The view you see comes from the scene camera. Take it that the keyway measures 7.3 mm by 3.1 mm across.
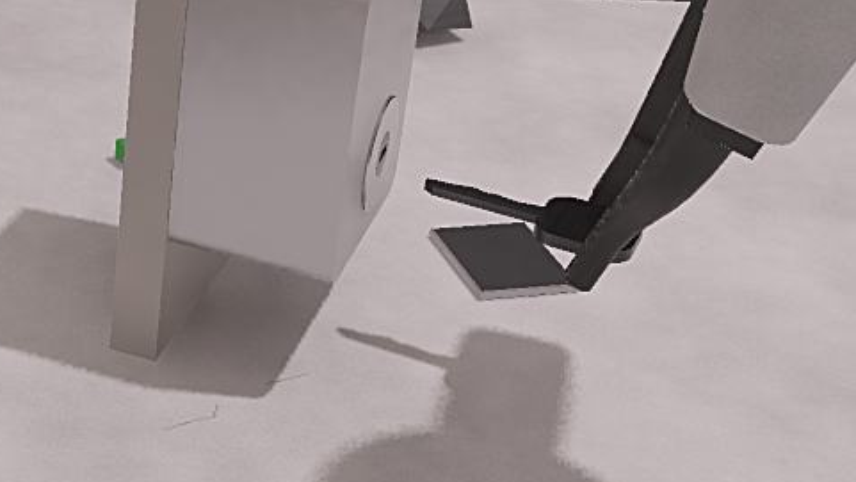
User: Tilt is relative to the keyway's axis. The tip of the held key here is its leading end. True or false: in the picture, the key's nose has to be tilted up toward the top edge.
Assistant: False
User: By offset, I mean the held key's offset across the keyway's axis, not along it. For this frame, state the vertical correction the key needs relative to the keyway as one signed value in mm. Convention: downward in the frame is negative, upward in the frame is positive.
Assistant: +5 mm
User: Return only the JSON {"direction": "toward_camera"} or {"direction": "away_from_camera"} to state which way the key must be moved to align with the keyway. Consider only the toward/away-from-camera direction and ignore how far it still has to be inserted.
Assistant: {"direction": "toward_camera"}
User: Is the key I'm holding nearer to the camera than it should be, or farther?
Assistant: It's farther than it should be.
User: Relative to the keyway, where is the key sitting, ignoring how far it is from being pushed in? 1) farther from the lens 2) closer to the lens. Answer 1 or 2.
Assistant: 1
